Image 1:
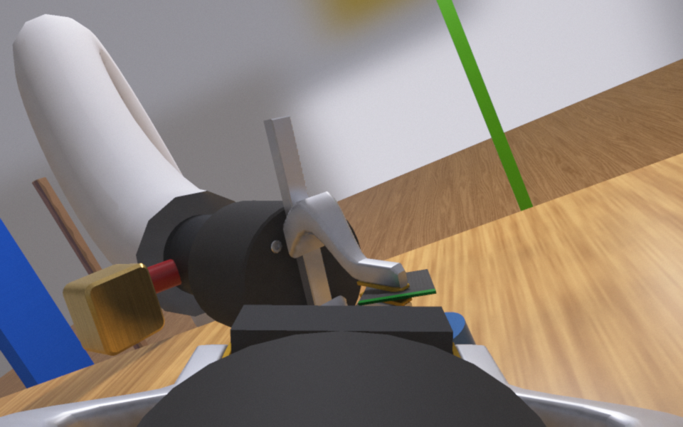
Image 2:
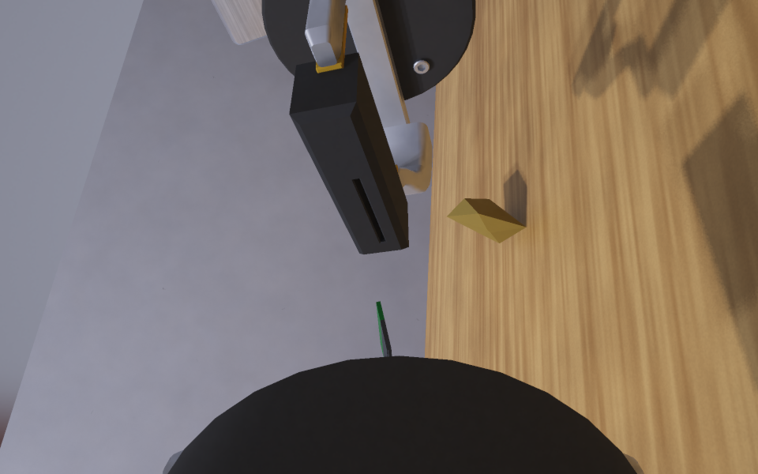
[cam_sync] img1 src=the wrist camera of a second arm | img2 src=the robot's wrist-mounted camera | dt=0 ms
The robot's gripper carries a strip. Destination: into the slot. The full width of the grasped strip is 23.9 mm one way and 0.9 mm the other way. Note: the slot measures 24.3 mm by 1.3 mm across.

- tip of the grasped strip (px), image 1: [396, 298]
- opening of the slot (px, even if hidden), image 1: [368, 331]
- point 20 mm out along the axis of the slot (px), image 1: [366, 302]
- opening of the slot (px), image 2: [370, 213]
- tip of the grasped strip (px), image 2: [380, 324]
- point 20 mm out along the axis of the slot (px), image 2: [369, 290]
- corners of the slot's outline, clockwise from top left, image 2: [353, 180], [359, 179], [385, 242], [380, 242]
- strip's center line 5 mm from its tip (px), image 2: [385, 345]
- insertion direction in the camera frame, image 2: [0.01, -0.82, 0.57]
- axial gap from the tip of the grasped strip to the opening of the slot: 0.0234 m
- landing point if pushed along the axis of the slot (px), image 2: [380, 236]
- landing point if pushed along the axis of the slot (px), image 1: [405, 332]
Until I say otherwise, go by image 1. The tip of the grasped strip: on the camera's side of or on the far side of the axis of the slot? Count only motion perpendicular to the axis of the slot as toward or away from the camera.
far side
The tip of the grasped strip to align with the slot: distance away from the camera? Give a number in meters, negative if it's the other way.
-0.0017
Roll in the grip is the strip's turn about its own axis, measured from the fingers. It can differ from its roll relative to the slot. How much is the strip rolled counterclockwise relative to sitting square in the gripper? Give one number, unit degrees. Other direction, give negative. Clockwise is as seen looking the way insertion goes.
0
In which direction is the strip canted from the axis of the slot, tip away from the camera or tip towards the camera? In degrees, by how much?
towards, 12°
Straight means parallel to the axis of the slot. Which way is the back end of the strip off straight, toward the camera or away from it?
Away from the camera, by 12°.
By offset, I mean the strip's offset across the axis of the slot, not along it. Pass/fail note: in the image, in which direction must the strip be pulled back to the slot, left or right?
Left
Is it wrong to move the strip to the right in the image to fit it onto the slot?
Yes
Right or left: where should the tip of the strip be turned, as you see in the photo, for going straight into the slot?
right
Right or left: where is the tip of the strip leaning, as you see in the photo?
left
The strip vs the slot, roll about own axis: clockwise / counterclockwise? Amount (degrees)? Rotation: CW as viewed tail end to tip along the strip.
clockwise, 11°
